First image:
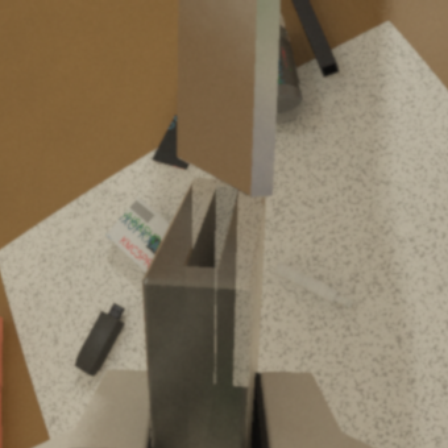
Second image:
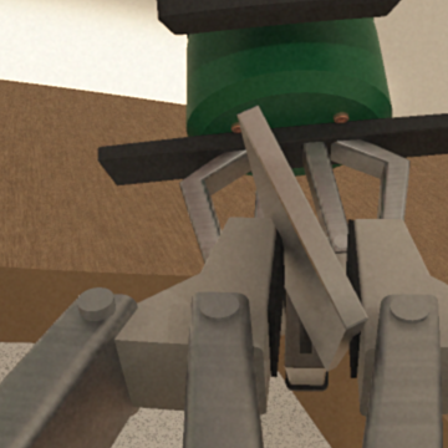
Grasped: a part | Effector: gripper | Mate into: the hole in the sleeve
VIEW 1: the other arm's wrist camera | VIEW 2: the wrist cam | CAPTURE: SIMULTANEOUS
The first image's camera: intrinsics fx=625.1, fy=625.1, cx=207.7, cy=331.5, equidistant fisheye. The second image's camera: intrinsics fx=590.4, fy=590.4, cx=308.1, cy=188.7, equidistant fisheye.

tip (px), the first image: (218, 174)
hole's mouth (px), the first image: (216, 219)
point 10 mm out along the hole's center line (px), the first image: (217, 140)
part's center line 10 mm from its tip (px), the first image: (219, 97)
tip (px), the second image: (308, 322)
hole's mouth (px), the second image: (306, 302)
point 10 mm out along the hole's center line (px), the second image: (306, 292)
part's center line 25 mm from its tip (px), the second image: (306, 308)
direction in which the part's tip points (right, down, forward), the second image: [0.01, 0.35, 0.94]
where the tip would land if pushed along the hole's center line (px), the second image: (308, 326)
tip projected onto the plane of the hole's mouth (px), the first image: (217, 202)
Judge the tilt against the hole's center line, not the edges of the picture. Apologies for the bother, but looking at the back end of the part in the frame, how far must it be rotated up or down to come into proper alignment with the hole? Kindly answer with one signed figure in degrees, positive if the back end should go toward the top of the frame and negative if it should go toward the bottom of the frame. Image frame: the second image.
+5.3°
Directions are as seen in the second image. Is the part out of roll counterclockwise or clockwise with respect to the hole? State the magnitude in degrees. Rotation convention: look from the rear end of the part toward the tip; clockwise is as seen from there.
27.0° counterclockwise
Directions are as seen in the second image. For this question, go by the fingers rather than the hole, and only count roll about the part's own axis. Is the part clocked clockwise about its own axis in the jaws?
no
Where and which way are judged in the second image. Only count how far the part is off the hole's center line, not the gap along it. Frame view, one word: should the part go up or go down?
up
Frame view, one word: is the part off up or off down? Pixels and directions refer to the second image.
down
